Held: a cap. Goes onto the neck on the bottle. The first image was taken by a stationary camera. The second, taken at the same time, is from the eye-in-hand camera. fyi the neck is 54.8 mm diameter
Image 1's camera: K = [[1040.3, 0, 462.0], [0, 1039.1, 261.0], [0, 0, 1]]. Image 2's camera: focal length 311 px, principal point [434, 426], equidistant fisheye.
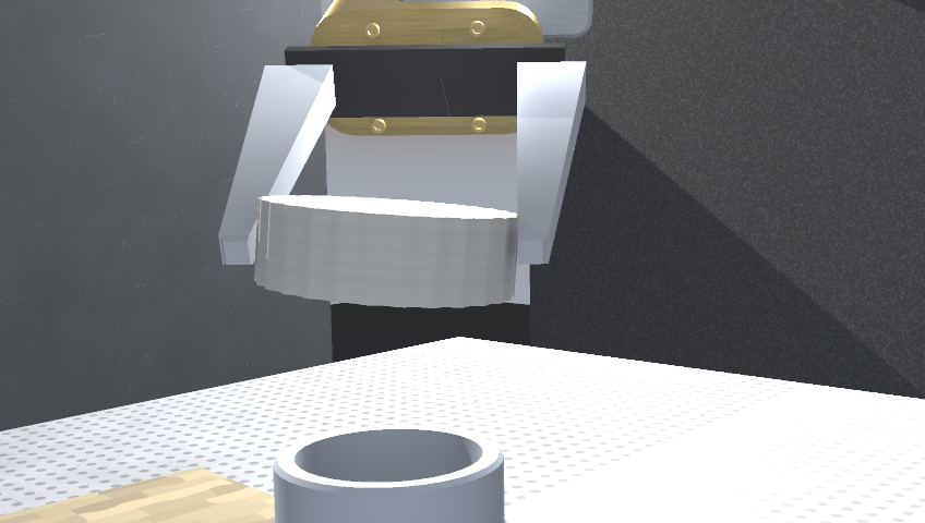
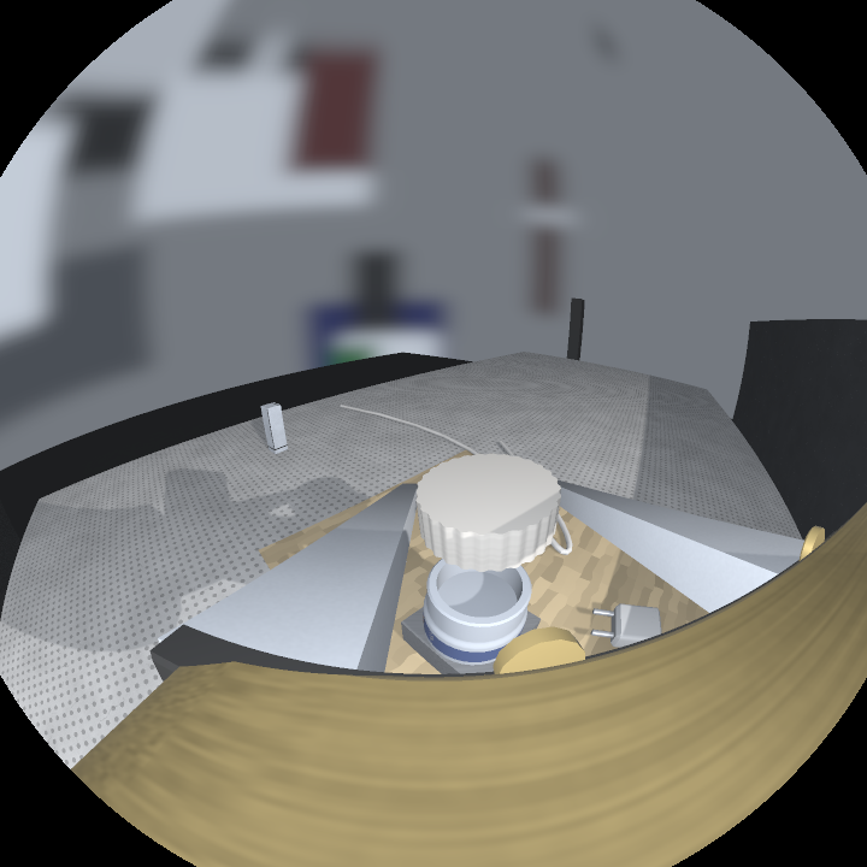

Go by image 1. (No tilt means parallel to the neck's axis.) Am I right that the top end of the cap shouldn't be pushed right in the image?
Yes
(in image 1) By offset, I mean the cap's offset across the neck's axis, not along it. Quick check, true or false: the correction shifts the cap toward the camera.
False
